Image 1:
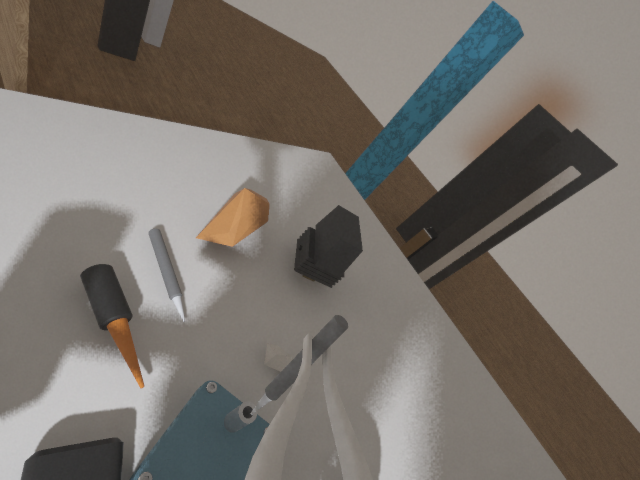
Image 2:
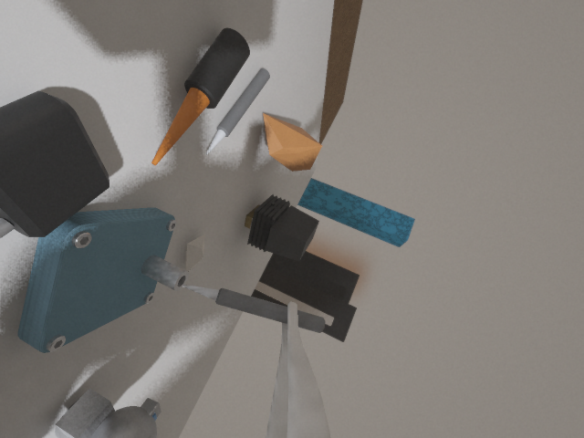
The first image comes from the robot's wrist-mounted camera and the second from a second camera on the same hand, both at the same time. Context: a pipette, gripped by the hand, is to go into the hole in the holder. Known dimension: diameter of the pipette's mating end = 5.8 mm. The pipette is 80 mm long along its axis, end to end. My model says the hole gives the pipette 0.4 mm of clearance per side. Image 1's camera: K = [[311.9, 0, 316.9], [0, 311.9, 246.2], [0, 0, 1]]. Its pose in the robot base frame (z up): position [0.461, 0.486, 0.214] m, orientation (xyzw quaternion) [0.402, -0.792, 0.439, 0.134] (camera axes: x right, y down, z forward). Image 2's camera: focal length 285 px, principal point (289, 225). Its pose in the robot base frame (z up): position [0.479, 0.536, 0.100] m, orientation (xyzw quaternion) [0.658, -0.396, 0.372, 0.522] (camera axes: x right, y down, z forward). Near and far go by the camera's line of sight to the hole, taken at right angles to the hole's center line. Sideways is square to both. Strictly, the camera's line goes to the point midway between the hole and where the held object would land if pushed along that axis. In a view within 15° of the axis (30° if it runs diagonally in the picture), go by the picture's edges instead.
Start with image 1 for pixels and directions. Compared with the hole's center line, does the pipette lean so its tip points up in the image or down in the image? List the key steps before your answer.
Tip at (251, 413)
50 mm back along its center line: (305, 358)
If it were straight, that would be at (298, 384)
The difference has a component of 30.1 px up in the image
At about 2.0 px/mm, that's 30.1 / 2.0 = 15.0 mm
Its tail end leans asin(15.0 / 50) = 17° that way, so its tip points down in the image
Answer: Down

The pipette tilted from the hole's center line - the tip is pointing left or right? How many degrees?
Left, 6 degrees

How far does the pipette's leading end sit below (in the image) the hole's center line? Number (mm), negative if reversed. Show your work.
Tip at (251, 413), hole at (248, 412)
Gap along the axis ≈ 1.3 mm
Pushed straight in, it lands at (250, 414)
Its miss has a component of 1.7 px down in the image
Scale that way ≈ 1.93 px/mm
Offset = 1.7 / 1.93 = 0.9 mm
Answer: 0.9

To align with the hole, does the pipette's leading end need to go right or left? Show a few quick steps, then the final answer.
Tip at (251, 413), hole at (248, 412)
Gap along the axis ≈ 1.3 mm
Pushed straight in, it lands at (250, 414)
Its miss has a component of 2.6 px right
Scale that way ≈ 1.64 px/mm
Offset = 2.6 / 1.64 = 1.6 mm
Answer: Left
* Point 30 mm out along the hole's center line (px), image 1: (273, 395)
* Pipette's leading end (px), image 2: (182, 285)
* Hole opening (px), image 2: (181, 281)
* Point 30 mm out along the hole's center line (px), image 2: (231, 306)
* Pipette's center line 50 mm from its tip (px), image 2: (272, 311)
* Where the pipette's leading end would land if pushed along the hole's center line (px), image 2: (180, 284)
